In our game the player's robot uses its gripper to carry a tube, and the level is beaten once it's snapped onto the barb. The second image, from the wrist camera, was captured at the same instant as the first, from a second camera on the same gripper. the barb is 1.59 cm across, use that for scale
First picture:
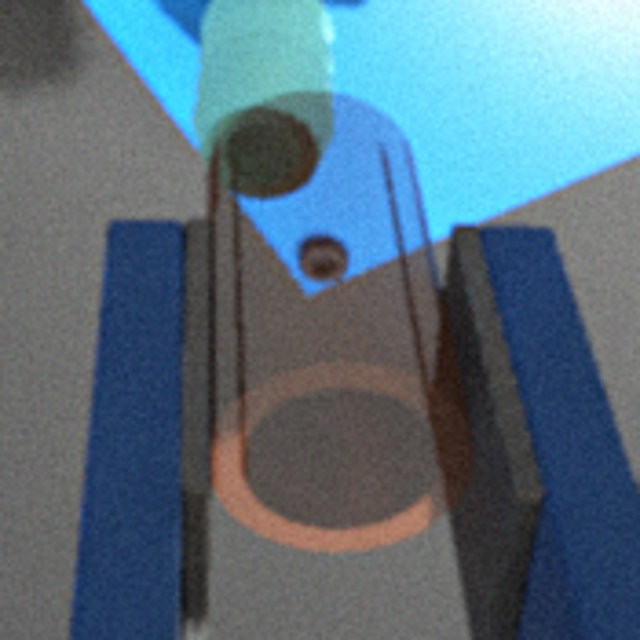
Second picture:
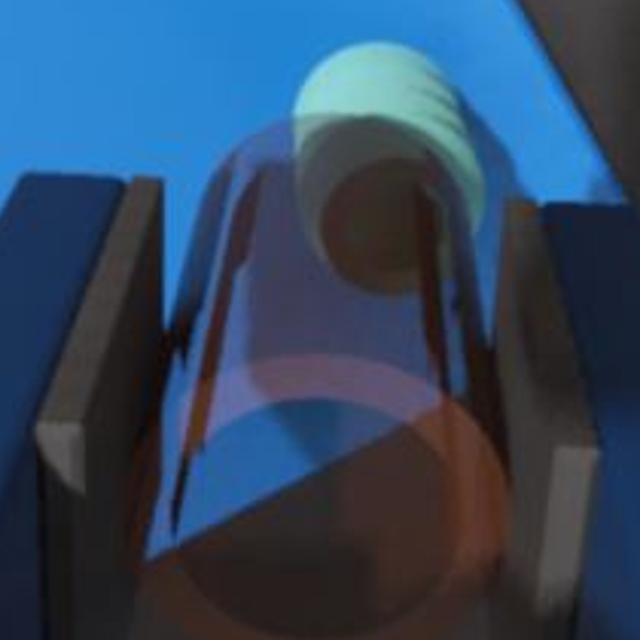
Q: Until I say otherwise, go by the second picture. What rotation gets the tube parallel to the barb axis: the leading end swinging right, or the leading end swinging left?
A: Left
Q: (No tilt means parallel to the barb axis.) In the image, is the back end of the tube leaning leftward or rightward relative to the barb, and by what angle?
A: Leftward, 3°
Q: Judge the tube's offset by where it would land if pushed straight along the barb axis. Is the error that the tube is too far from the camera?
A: No
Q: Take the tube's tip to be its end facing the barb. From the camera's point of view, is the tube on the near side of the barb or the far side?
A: The near side.
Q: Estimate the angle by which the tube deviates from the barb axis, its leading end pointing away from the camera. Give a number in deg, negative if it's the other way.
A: 1
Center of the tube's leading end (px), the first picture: (310, 174)
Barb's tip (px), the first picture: (261, 154)
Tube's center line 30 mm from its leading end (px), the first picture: (333, 395)
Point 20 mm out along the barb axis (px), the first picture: (255, 285)
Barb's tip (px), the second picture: (396, 228)
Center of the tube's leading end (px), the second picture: (333, 239)
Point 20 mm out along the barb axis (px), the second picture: (419, 352)
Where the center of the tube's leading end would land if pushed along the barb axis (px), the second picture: (331, 224)
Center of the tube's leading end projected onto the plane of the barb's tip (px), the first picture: (310, 158)
